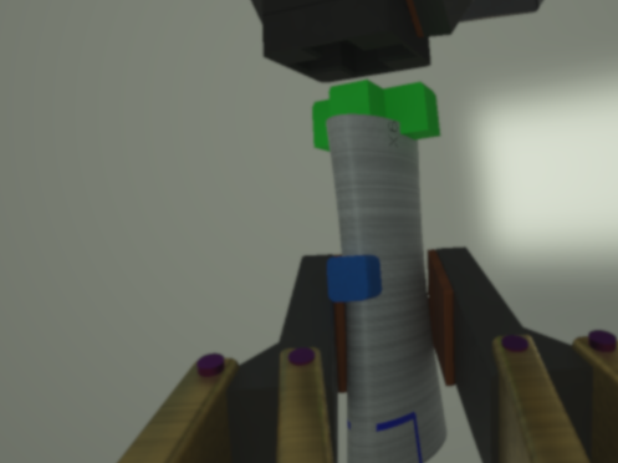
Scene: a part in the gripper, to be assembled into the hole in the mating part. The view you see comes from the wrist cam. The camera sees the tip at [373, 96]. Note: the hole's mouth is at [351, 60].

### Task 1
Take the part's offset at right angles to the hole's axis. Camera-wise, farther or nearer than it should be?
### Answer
Nearer
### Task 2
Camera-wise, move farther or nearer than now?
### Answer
Farther
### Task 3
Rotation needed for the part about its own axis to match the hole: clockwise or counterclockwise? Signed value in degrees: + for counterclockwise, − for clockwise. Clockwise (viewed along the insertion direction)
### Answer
-1
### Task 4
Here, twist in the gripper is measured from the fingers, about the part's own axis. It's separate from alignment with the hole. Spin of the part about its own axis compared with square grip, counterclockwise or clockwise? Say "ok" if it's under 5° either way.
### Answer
counterclockwise
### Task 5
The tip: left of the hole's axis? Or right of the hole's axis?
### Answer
right
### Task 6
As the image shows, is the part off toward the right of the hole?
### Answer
Yes
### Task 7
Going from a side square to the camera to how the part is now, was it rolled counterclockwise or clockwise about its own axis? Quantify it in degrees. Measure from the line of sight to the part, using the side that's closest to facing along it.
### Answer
22° counterclockwise
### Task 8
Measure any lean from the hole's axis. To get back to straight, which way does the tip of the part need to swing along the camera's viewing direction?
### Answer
Toward the camera
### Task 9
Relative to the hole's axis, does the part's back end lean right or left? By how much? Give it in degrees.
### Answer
1° right
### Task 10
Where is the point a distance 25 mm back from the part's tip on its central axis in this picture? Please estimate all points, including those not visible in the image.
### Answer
[380, 190]
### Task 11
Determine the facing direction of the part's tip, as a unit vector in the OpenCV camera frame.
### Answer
[-0.07, -0.97, 0.24]
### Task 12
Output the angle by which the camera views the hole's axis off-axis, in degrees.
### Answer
74
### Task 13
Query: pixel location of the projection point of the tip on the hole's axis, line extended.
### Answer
[353, 103]
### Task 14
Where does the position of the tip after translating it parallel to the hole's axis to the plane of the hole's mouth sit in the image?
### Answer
[370, 51]
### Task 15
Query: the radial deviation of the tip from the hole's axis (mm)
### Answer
9.3
